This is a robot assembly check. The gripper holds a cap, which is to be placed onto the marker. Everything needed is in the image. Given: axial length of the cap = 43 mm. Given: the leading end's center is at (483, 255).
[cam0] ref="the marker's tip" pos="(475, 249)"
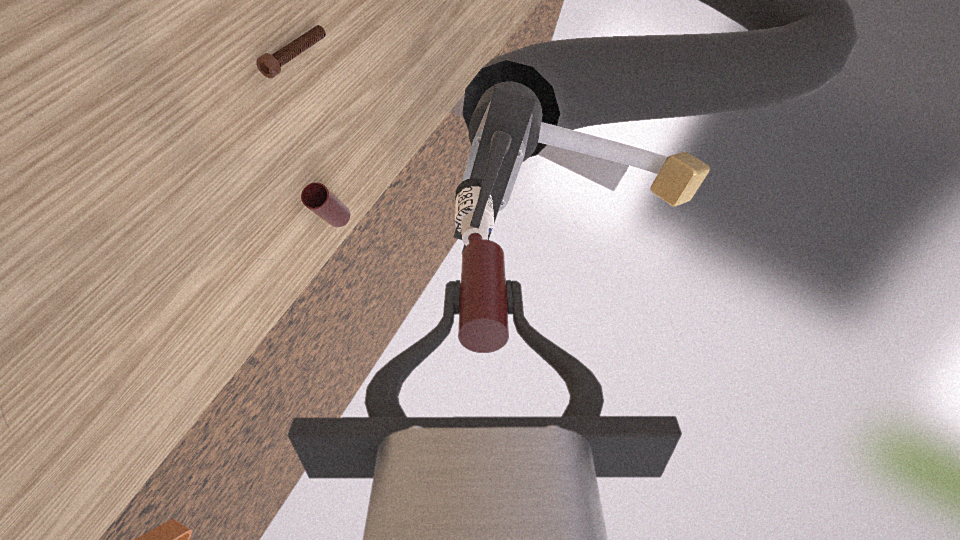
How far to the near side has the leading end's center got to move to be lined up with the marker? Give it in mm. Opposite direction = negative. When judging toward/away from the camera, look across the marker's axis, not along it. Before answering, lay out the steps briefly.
Leading end at (483, 255), marker at (475, 249)
Gap along the axis ≈ 24.7 mm
Pushed straight on, it lands at (481, 220)
Its miss has a component of 28.5 px to the near side
Scale that way ≈ 1.76 px/mm
Offset = 28.5 / 1.76 = 16.2 mm
Answer: -16.2
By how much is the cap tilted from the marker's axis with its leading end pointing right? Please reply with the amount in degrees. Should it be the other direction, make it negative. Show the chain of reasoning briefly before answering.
Leading end at (483, 255)
30 mm back along its center line: (483, 308)
If it were straight, that would be at (485, 309)
The difference has a component of 2.4 px left
At about 2.81 px/mm, that's 2.4 / 2.81 = 0.9 mm
Its back end leans asin(0.9 / 30) = 2° that way, so its leading end points right
Answer: 2
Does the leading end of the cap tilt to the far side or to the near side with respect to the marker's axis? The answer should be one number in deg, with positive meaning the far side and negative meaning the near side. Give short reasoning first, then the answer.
If it were straight, the cap would be seen about 40° from end-on
It's seen about 38° from end-on
Its back end leans 40 - 38 = 2° to the near side, so its leading end points to the far side
Answer: 2
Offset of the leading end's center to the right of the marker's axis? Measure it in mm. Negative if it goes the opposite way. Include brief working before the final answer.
Leading end at (483, 255), marker at (475, 249)
Gap along the axis ≈ 24.7 mm
Pushed straight on, it lands at (481, 220)
Its miss has a component of 7.1 px right
Scale that way ≈ 2.21 px/mm
Offset = 7.1 / 2.21 = 3.2 mm
Answer: 3.2
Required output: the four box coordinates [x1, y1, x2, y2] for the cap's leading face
[462, 239, 504, 271]
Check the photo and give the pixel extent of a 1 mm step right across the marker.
2.2
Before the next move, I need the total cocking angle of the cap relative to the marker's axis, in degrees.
2°
